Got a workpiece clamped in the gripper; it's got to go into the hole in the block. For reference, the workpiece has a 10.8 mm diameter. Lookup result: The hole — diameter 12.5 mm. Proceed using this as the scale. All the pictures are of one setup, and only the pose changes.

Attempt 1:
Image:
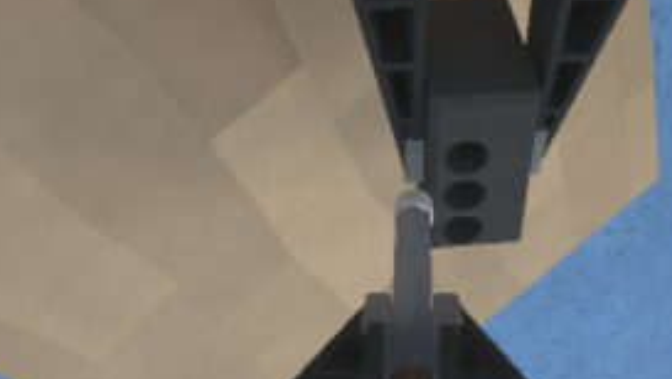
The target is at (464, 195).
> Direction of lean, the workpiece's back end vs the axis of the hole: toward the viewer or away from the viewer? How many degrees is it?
toward, 19.3 degrees

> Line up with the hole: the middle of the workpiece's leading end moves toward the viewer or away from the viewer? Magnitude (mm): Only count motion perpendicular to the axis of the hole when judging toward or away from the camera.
away, 3 mm

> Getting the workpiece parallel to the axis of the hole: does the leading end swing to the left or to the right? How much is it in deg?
left, 3.8 degrees
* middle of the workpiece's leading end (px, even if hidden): (413, 204)
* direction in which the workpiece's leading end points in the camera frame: [0.02, -0.64, 0.77]

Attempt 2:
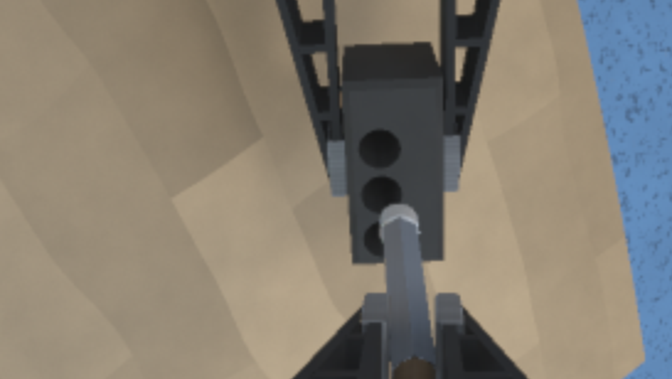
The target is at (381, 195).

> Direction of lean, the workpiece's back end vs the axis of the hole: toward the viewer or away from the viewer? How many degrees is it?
0.0 degrees

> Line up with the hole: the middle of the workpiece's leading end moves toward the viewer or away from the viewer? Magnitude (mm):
0 mm

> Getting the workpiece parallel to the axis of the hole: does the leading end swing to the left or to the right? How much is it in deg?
0.0 degrees
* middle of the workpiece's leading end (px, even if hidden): (398, 219)
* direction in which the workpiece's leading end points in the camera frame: [-0.04, -0.57, 0.82]
